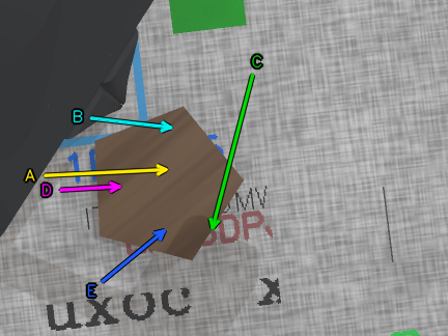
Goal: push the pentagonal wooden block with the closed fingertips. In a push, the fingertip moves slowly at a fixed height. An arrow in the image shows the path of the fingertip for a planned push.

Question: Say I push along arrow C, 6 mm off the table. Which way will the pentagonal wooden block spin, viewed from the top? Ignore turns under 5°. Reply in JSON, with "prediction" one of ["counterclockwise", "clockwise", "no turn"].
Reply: {"prediction": "clockwise"}

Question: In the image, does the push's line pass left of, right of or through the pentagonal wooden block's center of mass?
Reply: Right of it

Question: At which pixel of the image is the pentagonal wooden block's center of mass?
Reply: [164, 183]

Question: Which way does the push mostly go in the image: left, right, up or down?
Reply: down
